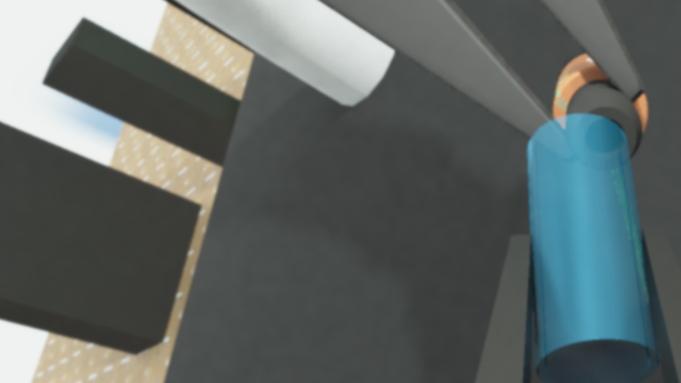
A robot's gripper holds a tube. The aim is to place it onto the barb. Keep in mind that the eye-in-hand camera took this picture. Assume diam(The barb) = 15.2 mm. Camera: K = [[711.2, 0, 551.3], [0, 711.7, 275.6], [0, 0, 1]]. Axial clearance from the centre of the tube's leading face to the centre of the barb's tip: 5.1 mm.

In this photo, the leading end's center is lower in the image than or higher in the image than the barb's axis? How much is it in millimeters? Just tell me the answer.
0.9 mm lower

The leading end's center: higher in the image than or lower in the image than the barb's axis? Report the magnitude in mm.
0.9 mm lower

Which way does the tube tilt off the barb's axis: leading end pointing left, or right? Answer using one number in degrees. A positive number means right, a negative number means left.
-4

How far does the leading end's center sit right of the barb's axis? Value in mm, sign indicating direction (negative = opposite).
-5.2

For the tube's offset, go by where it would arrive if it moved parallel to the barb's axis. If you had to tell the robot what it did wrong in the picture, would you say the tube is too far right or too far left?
I'd say it's too far left.

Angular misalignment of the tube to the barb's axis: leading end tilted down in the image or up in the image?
Up

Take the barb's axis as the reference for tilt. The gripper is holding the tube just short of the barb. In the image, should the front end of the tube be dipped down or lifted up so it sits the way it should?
down

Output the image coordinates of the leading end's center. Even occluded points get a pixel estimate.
[577, 149]

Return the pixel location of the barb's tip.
[605, 138]

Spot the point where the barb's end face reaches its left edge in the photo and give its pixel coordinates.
[573, 138]

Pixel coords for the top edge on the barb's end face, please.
[606, 106]

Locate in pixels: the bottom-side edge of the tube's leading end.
[574, 182]

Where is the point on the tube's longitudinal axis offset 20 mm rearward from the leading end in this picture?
[585, 237]

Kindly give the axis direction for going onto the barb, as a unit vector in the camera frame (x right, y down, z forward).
[0.03, -0.39, 0.92]

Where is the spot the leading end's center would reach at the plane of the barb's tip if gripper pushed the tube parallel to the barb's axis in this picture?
[577, 143]

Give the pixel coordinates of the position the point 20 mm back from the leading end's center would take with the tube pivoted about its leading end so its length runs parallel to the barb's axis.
[578, 177]

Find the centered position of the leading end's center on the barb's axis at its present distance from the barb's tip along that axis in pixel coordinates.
[606, 144]
